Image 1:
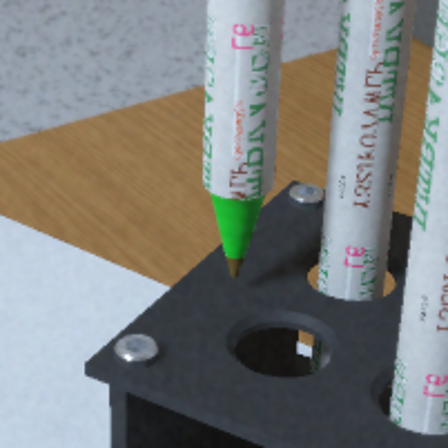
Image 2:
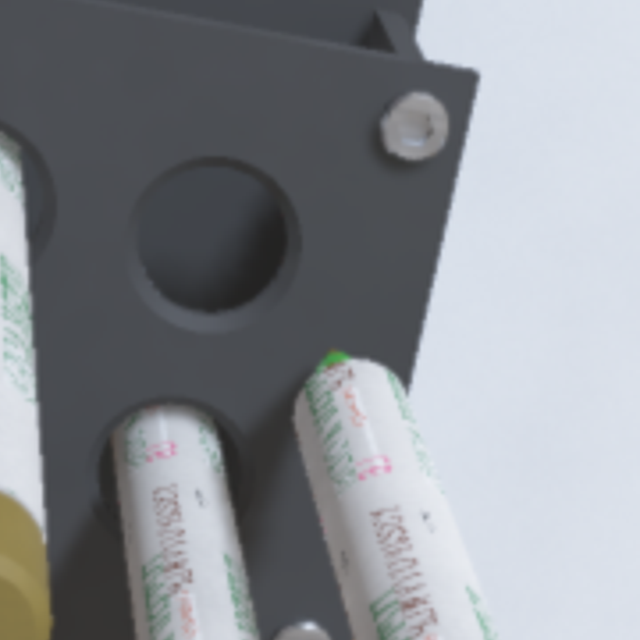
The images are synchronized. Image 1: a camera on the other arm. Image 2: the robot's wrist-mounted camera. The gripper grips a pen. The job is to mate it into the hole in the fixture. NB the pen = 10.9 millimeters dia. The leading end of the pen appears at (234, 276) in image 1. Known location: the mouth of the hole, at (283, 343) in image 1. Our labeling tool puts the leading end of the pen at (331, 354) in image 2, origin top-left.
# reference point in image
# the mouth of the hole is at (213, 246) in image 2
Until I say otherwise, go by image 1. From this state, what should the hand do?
Shift the pen 8.1 mm right and 12.8 mm to the near side. Then slide it straight in.
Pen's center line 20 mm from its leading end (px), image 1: (239, 165)
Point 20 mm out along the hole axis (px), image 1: (290, 230)
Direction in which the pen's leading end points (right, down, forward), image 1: [-0.03, 0.86, 0.51]
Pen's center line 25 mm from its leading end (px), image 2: (361, 446)
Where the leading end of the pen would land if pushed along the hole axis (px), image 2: (327, 343)
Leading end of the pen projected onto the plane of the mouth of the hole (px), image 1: (233, 293)
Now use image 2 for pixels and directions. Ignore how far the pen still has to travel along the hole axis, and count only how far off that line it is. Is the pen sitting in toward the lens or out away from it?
out
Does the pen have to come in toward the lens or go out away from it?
in
